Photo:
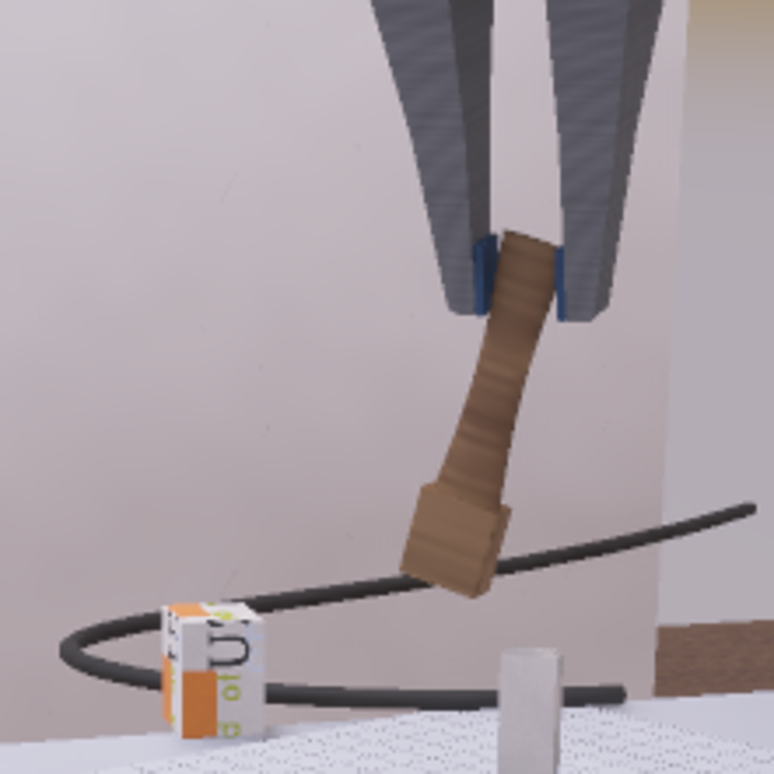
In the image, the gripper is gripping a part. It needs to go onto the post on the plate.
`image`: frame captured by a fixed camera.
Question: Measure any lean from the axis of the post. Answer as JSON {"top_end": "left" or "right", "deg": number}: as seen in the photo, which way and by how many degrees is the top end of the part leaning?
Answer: {"top_end": "right", "deg": 13.6}

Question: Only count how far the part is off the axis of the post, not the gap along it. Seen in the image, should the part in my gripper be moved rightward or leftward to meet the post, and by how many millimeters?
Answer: Rightward, 21.4 mm

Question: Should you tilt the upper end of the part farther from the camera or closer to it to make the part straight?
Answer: farther
